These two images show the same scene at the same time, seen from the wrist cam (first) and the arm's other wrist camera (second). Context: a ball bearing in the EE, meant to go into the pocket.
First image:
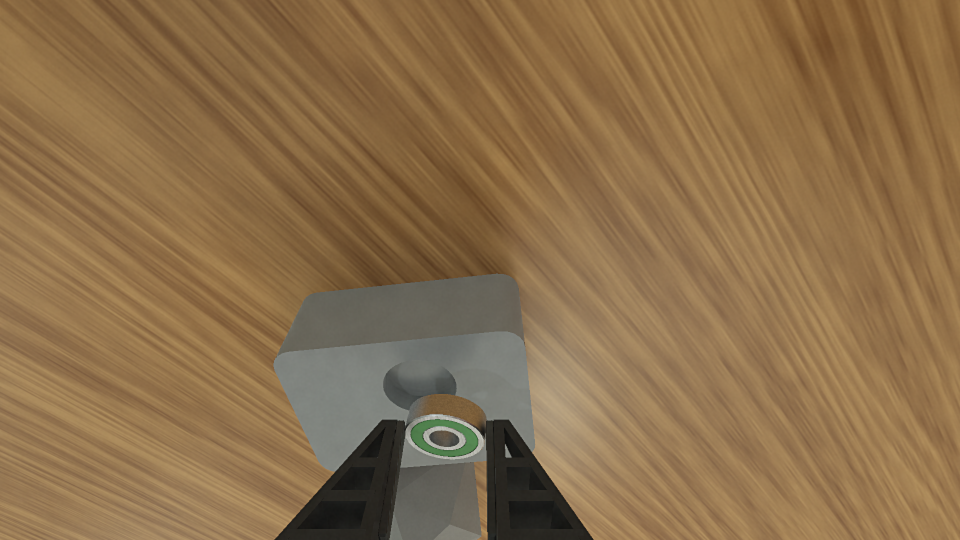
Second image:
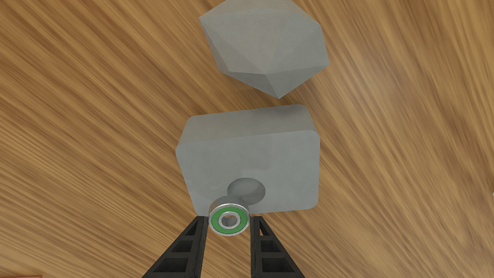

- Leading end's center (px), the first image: (447, 417)
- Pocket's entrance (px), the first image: (419, 387)
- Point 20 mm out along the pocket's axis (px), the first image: (412, 444)
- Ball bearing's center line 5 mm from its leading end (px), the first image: (445, 434)
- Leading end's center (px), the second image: (229, 211)
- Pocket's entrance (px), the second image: (246, 192)
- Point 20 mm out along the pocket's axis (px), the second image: (246, 221)
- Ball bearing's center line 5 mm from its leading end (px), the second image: (229, 218)
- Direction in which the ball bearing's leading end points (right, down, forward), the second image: [-0.10, -0.43, 0.90]
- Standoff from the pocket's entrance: 12.6 mm
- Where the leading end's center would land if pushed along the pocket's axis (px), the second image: (230, 194)
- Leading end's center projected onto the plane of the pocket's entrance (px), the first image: (450, 383)
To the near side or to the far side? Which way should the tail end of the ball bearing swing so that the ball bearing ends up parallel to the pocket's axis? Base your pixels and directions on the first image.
Near side
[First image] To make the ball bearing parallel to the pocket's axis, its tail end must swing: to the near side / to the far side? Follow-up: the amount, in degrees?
Near side, 8°
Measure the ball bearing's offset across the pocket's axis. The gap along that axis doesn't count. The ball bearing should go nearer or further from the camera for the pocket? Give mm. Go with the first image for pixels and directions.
Further, 2.7 mm.
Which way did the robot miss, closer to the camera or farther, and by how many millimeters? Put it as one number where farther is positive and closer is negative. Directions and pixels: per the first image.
-2.7 mm
